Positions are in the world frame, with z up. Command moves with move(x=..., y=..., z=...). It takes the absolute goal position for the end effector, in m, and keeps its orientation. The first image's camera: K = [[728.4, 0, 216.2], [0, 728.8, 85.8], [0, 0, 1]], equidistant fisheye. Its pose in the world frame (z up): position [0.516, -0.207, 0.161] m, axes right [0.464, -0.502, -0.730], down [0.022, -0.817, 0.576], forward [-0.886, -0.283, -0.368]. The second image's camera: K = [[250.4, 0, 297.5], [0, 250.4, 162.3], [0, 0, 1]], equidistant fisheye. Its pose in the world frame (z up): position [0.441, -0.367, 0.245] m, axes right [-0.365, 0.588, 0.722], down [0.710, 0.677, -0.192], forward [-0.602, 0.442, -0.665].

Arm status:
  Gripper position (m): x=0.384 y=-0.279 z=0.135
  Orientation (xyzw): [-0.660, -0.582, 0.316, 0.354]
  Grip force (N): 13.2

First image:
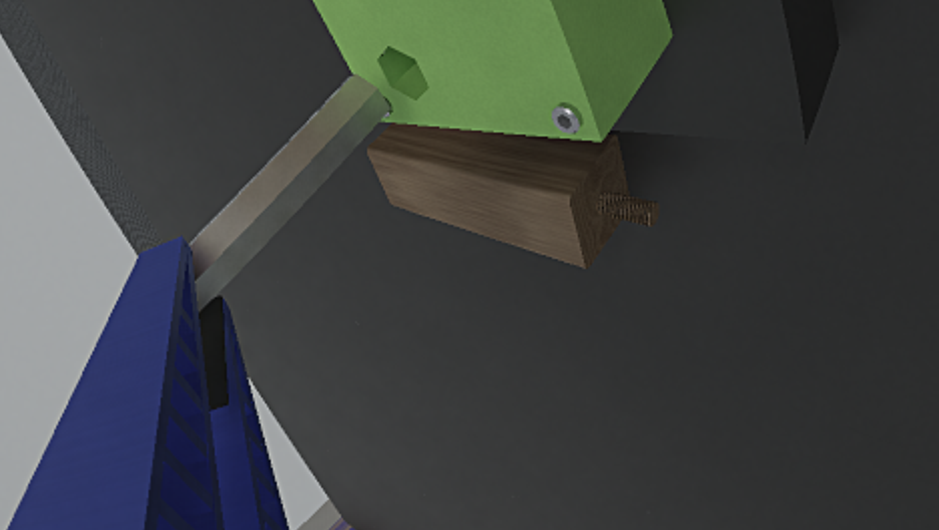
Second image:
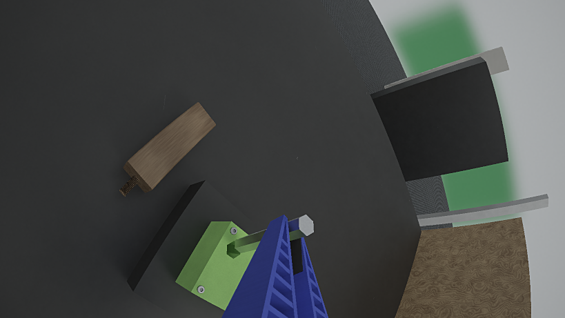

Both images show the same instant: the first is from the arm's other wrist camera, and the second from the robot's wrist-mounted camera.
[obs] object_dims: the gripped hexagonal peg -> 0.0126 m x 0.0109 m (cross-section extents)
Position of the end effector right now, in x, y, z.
x=0.384 y=-0.279 z=0.135
